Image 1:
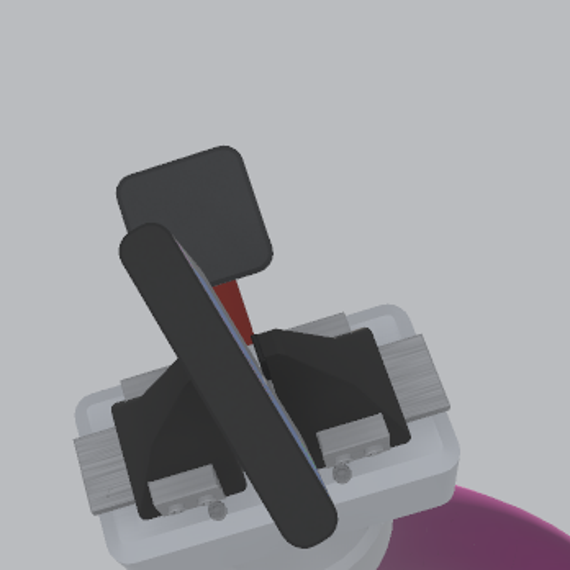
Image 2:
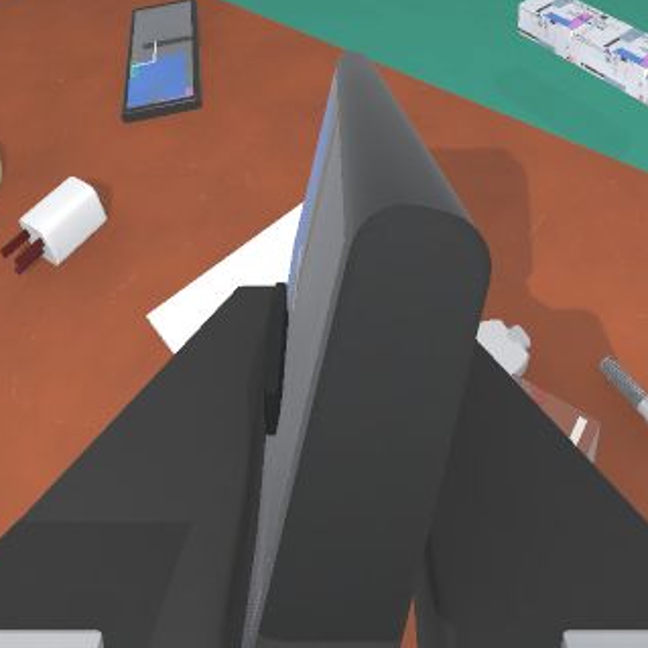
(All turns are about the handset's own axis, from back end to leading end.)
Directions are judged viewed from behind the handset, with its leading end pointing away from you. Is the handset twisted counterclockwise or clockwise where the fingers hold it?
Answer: clockwise

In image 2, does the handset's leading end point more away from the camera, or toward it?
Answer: away

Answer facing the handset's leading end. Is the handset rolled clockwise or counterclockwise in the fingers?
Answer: counterclockwise

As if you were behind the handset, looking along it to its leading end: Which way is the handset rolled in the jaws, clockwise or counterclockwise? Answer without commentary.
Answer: clockwise
